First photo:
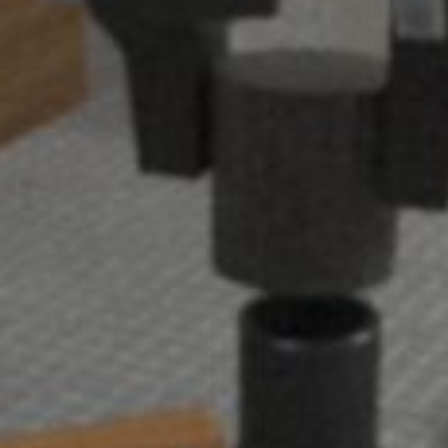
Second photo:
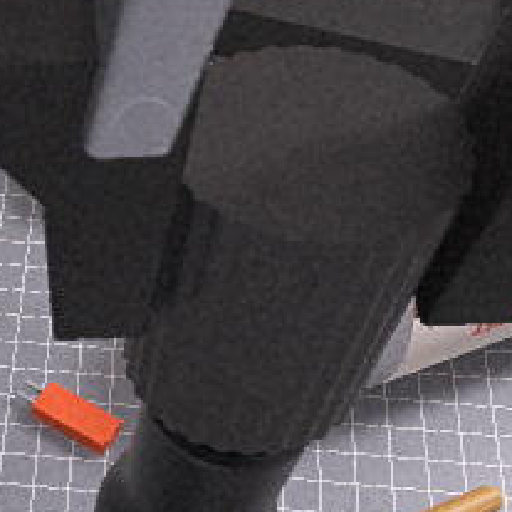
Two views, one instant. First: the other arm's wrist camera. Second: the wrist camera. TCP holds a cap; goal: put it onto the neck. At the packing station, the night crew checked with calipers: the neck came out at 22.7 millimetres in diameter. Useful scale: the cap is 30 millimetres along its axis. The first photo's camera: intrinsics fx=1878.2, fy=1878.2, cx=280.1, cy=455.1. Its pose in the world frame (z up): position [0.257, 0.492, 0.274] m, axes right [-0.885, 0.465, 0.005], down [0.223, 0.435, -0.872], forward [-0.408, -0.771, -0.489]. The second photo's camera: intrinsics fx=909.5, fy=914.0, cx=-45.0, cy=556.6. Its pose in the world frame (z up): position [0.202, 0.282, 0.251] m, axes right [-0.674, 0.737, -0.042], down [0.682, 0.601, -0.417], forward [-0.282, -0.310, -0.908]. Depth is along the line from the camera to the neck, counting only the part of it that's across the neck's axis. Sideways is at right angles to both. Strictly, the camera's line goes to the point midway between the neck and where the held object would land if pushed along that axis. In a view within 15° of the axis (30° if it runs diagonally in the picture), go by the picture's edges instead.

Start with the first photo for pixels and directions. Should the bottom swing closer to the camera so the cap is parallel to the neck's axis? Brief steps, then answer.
Bottom at (302, 265)
30 mm back along its center line: (310, 70)
If it were straight, that would be at (305, 75)
The difference has a component of 5.1 px farther from the camera
At about 2.14 px/mm, that's 5.1 / 2.14 = 2.4 mm
Its upper end leans asin(2.4 / 30) = 5° that way, so its bottom points closer to the camera
Answer: No
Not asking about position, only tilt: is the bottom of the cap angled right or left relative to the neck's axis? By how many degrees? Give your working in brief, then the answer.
Bottom at (302, 265)
30 mm back along its center line: (310, 70)
If it were straight, that would be at (305, 75)
The difference has a component of 5.1 px right
At about 6.85 px/mm, that's 5.1 / 6.85 = 0.7 mm
Its upper end leans asin(0.7 / 30) = 1° that way, so its bottom points left
Answer: 1° left
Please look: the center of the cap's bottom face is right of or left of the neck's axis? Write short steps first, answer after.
Bottom at (302, 265), neck at (309, 314)
Gap along the axis ≈ 8.4 mm
Pushed straight on, it lands at (302, 314)
Its miss has a component of 7.5 px left
Scale that way ≈ 6.44 px/mm
Offset = 7.5 / 6.44 = 1.2 mm
Answer: Left
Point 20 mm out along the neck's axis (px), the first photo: (311, 193)
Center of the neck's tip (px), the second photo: (232, 395)
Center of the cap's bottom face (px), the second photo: (240, 359)
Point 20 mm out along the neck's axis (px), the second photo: (275, 290)
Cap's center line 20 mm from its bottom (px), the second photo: (285, 226)
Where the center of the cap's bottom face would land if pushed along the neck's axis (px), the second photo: (225, 399)
